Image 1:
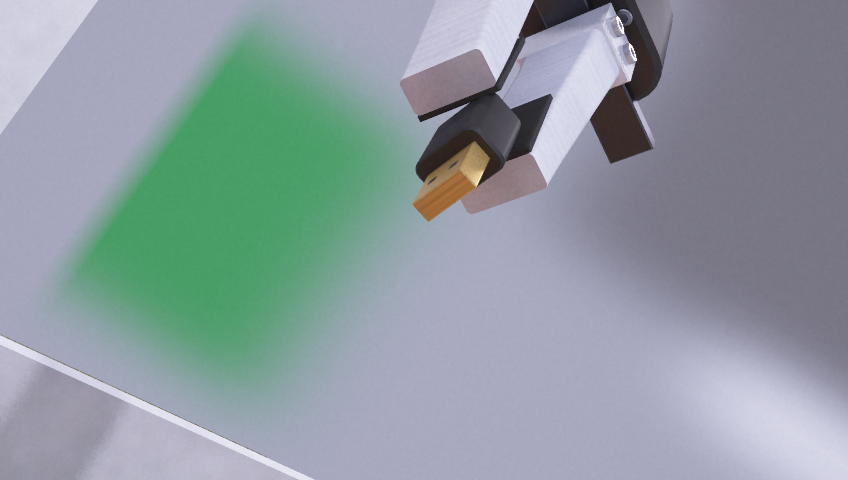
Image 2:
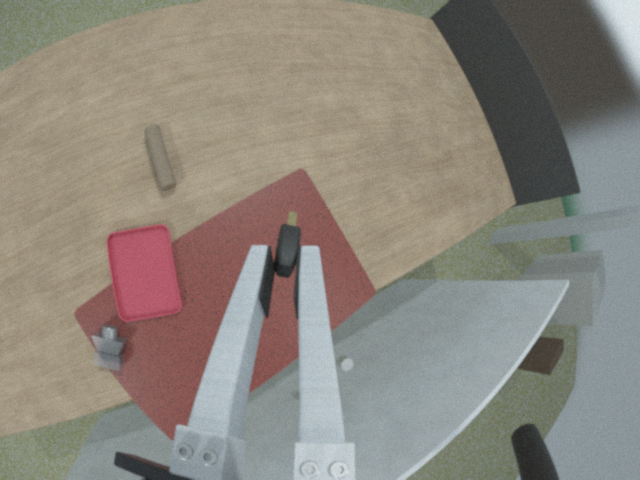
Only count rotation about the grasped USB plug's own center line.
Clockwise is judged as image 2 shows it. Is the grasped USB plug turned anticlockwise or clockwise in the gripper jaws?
clockwise
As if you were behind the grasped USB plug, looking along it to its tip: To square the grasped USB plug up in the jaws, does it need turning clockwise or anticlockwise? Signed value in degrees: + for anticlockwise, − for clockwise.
15
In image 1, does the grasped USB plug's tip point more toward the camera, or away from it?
toward
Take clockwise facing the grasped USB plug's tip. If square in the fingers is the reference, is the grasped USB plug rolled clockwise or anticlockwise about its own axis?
anticlockwise
